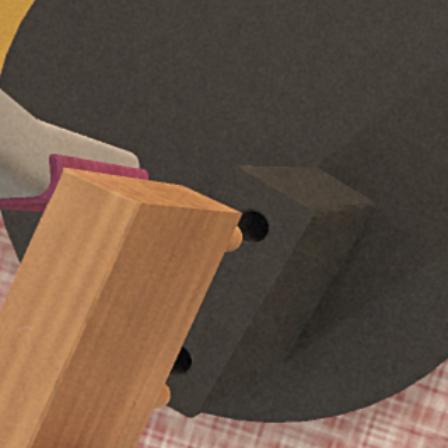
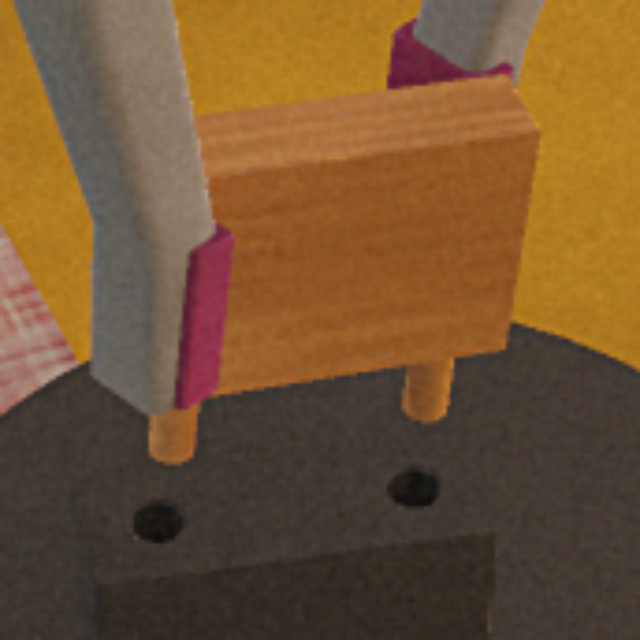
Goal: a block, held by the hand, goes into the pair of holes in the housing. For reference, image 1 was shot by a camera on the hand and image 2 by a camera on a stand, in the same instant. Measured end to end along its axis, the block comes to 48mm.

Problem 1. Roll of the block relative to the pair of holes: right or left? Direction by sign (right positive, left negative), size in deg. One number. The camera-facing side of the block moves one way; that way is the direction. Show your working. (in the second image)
Across its leading end, its midline runs from [149, 455] to [444, 407]
Matched to the pair of holes, that would run from [145, 443] to [449, 418]
So it's rolled about 7° right
Answer: 7
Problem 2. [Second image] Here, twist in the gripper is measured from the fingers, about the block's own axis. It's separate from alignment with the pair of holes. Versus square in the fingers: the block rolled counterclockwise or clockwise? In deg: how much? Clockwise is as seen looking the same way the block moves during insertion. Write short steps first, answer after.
Across its leading end, its midline runs from [149, 455] to [444, 407]
Square in the fingers, that would run from [190, 502] to [402, 362]
So it's rolled about 28° clockwise
Answer: clockwise, 28°
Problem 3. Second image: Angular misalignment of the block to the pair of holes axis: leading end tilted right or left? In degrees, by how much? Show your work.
Leading end at [298, 430]
30 mm back along its center line: [322, 245]
If it were straight, that would be at [308, 256]
The difference has a component of 13.3 px right
At about 8.4 px/mm, that's 13.3 / 8.4 = 1.6 mm
Its rear end leans asin(1.6 / 30) = 3° that way, so its leading end points left
Answer: left, 3°
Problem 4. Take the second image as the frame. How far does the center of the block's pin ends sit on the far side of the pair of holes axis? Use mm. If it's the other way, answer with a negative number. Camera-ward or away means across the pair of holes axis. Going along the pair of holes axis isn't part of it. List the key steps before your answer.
The second image: leading end at [298, 430], pair of holes at [286, 503]
The first image: leading end at [192, 315], pair of holes at [212, 294]
Let g be the gap along the axis, d the offset away from the second image's camera, and s the offset to the right in the second image
s ≈ 1.0 mm
In the second image it looks 9.0 mm out along the axis: 0.68 g + 0.73 d = 9.0
In the first image it looks 2.7 mm across the axis (down is positive): -0.9 d - 0.44 s = 2.7
Solving: g = 17.0 mm, d = -3.5 mm
Answer: -3.5
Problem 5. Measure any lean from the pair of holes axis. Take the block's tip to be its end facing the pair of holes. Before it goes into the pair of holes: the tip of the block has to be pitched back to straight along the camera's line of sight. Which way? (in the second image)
Away from the lens
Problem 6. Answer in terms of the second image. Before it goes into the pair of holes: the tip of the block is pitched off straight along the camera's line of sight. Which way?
Toward the lens
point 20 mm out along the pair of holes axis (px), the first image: [167, 308]
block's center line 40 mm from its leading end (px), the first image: [67, 335]
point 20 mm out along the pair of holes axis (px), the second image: [292, 393]
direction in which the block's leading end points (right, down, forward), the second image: [-0.13, 0.77, 0.62]
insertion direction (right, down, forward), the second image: [-0.08, 0.73, 0.68]
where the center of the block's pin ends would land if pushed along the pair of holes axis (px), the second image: [293, 524]
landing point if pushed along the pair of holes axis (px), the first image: [228, 302]
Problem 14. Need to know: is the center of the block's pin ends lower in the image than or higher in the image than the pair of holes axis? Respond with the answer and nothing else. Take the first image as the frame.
lower
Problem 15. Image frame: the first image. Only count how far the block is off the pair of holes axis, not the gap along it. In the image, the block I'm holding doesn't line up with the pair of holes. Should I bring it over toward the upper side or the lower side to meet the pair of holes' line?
upper
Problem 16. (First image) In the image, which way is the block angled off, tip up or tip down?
Tip down
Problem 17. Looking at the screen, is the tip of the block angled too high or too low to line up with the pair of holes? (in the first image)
Too low
